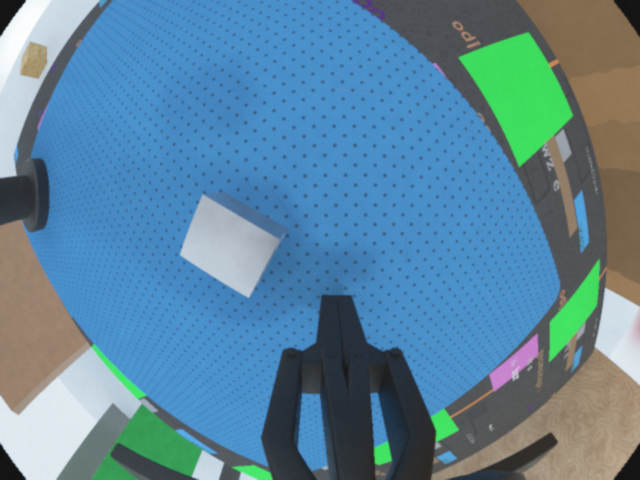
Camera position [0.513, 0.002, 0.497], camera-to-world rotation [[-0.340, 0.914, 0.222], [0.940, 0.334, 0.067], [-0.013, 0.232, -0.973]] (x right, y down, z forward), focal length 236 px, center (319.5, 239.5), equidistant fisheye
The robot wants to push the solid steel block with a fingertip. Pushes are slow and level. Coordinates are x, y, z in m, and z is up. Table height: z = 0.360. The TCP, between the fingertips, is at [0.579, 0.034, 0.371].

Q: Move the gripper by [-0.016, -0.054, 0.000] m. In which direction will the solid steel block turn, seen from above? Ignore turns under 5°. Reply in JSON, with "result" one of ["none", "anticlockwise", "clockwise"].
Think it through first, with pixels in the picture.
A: The push goes from [335, 308] to [257, 255].
In the picture, it goes mostly left.
The center of mass is at [234, 241].
The push's line passes through the center of mass.
Pushing left, through the center of mass, slides it with almost no turn.
Answer: {"result": "none"}
